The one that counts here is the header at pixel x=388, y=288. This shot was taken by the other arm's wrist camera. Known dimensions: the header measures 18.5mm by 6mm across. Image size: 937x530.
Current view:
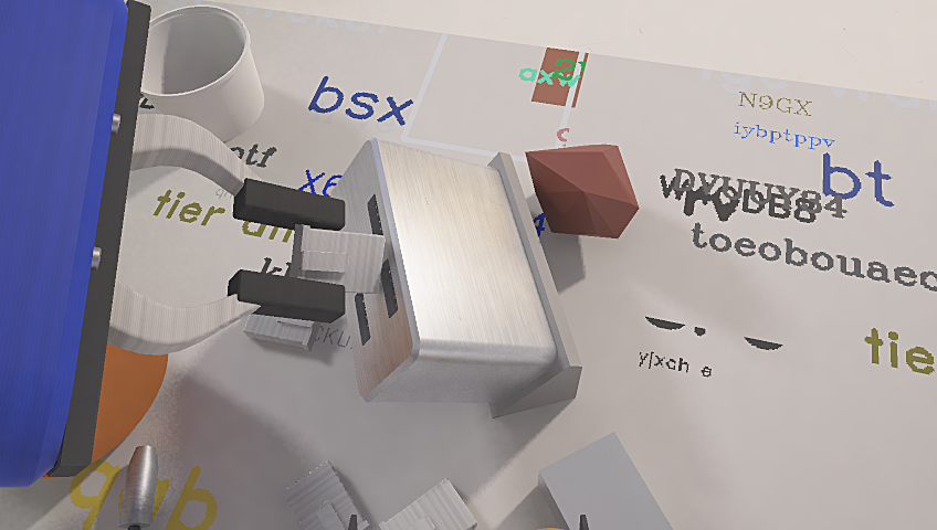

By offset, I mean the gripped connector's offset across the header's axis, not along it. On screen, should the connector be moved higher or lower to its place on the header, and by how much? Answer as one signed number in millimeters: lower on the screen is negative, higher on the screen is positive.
-6.9 mm

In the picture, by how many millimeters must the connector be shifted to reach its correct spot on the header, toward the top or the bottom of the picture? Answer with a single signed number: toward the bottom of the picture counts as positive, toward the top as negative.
+6.9 mm

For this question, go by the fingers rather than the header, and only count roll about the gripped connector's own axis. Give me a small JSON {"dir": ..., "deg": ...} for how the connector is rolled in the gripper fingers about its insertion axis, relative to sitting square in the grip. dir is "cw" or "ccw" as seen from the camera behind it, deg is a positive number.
{"dir": "cw", "deg": 27}

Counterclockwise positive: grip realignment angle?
+27°

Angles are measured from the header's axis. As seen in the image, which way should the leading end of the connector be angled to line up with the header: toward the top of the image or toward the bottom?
bottom

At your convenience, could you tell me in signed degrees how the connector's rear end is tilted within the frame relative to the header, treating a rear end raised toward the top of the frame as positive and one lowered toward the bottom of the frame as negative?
-3°

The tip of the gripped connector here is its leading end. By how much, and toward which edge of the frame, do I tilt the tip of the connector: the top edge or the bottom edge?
3° toward the bottom edge

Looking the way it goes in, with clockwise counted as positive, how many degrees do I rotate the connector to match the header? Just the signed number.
-39

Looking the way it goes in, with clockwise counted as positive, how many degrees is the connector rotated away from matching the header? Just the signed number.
+39

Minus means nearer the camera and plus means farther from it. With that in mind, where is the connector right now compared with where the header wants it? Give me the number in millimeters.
+5.3 mm

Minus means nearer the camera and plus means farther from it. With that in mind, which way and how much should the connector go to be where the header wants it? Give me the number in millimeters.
-5.3 mm

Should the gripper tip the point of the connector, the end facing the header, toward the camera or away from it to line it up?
Toward the camera

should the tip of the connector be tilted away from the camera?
no

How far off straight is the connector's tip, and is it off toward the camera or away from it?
2°, away from the camera
